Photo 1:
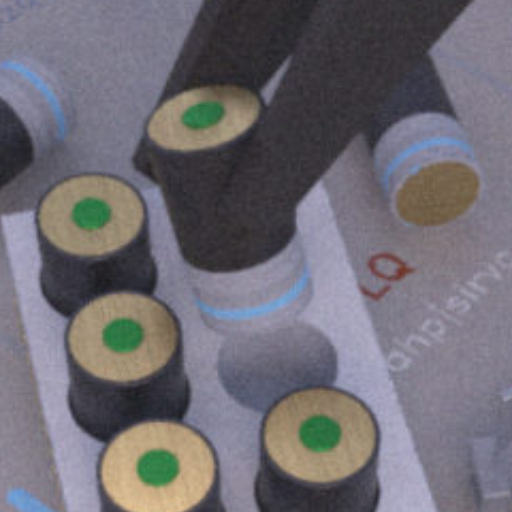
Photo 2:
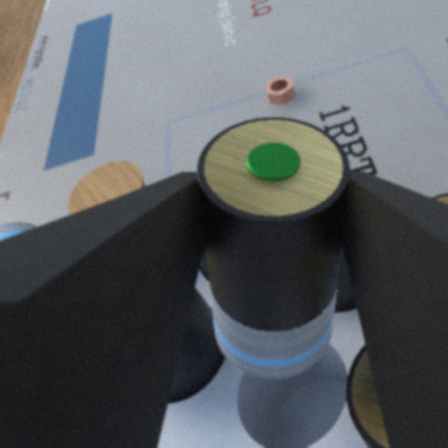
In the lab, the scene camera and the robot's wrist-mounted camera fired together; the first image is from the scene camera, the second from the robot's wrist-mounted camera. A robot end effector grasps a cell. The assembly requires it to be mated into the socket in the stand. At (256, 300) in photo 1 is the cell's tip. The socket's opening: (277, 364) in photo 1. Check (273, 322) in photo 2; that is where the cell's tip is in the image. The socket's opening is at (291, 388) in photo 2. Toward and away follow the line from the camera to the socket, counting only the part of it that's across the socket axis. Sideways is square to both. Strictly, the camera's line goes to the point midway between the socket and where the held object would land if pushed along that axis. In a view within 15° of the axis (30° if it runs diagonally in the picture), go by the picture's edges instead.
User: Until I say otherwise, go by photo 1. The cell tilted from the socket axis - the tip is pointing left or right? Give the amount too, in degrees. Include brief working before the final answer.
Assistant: Tip at (256, 300)
50 mm back along its center line: (213, 152)
If it were straight, that would be at (256, 183)
The difference has a component of 43.1 px left
At about 3.84 px/mm, that's 43.1 / 3.84 = 11.2 mm
Its rear end leans asin(11.2 / 50) = 13° that way, so its tip points right
Answer: 13° right
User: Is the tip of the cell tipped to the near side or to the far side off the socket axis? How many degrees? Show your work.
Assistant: Tip at (256, 300)
50 mm back along its center line: (213, 152)
If it were straight, that would be at (256, 183)
The difference has a component of 38.3 px to the far side
At about 2.93 px/mm, that's 38.3 / 2.93 = 13.1 mm
Its rear end leans asin(13.1 / 50) = 15° that way, so its tip points to the near side
Answer: 15° to the near side
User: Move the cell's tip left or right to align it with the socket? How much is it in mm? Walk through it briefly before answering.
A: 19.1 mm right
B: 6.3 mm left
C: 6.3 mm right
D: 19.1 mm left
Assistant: Tip at (256, 300), socket at (277, 364)
Gap along the axis ≈ 29.7 mm
Pushed straight in, it lands at (256, 361)
Its miss has a component of 21.5 px left
Scale that way ≈ 3.39 px/mm
Offset = 21.5 / 3.39 = 6.3 mm
Answer: C
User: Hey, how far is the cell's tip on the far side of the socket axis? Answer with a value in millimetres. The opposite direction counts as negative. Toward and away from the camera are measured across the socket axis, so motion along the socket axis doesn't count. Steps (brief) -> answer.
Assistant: Photo 1: tip at (256, 300), socket at (277, 364)
Photo 2: tip at (273, 322), socket at (291, 388)
Let g be the gap along the axis, d the offset away from photo 1's camera, and s the offset to the right in photo 1
s ≈ -6.3 mm
In photo 1 it looks 18.0 mm out along the axis: 0.57 g + 0.82 d + 0.01 s = 18.0
In photo 2 it looks 16.1 mm out along the axis: 0.53 g - 0.82 d - 0.24 s = 16.1
Solving: g = 29.7 mm, d = 1.4 mm
Answer: 1.4
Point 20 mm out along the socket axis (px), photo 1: (278, 324)
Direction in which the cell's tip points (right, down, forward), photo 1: [0.19, 0.72, 0.67]
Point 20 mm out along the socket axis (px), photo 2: (268, 356)
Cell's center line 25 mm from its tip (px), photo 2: (273, 267)
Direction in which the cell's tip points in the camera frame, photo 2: [0.00, 0.79, 0.62]
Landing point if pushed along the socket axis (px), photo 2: (306, 372)
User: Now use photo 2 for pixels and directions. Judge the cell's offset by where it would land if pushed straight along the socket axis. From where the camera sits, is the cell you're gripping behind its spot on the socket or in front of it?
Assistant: Behind
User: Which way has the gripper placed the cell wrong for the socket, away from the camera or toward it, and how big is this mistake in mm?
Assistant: Away from the camera, 0.8 mm.
